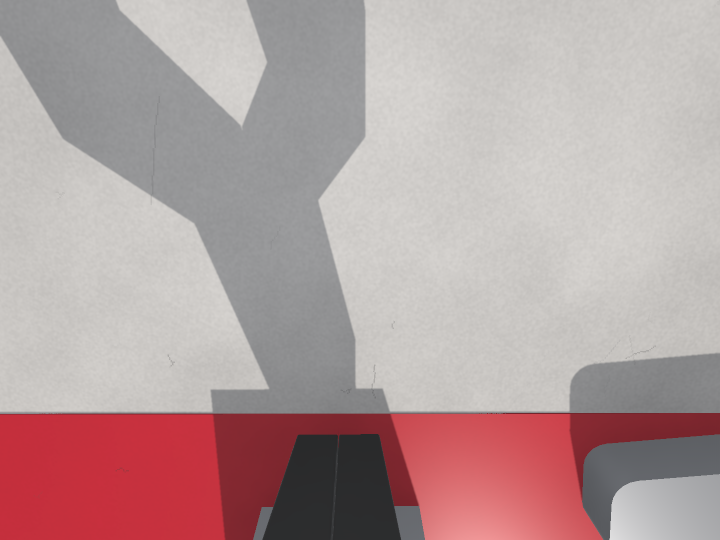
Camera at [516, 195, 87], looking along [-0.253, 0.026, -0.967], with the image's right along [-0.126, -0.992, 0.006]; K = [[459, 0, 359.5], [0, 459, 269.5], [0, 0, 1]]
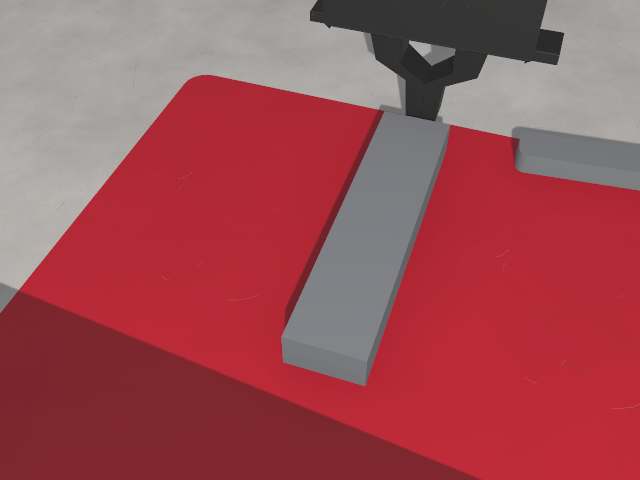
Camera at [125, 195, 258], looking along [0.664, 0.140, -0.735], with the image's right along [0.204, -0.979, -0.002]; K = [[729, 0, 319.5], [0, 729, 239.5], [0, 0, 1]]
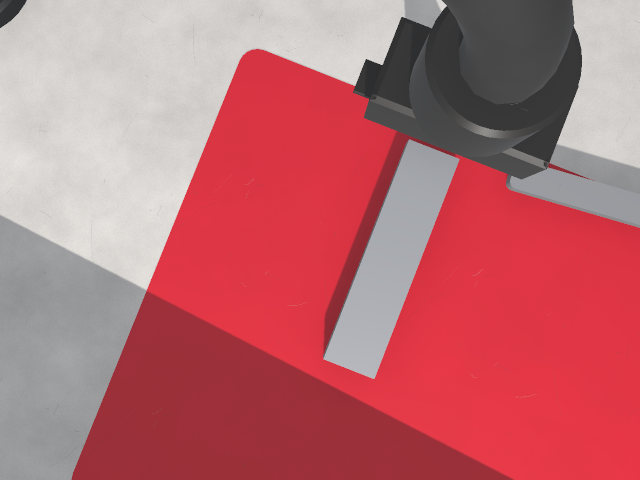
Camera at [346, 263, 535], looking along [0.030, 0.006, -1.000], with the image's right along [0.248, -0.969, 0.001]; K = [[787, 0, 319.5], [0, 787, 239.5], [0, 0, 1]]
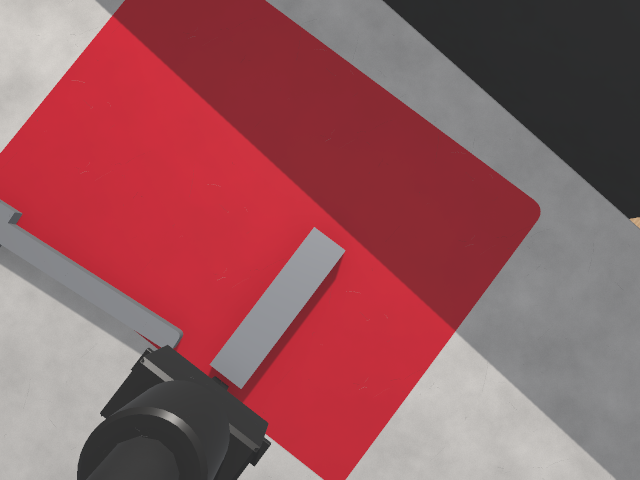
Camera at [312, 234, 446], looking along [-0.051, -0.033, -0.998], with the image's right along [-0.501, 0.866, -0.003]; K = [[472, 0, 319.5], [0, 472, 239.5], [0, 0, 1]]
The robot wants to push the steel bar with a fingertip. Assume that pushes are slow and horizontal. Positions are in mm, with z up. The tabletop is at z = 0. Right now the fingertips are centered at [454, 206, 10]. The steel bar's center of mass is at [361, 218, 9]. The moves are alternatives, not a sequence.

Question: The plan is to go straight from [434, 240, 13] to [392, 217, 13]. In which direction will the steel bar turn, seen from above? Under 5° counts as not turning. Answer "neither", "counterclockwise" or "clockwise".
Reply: clockwise

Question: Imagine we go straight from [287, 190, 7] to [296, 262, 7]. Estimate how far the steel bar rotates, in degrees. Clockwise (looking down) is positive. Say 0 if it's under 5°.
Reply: 34

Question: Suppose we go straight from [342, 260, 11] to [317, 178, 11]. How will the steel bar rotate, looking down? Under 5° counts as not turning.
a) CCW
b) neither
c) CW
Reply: a

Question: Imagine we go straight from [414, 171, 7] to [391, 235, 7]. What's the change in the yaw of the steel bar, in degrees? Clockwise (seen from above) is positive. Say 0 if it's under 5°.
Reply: -33

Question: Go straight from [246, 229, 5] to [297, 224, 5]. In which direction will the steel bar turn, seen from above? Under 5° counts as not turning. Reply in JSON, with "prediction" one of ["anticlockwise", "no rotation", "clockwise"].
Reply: {"prediction": "no rotation"}

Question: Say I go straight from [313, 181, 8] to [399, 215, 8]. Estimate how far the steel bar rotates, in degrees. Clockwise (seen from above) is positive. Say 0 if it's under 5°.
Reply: -9
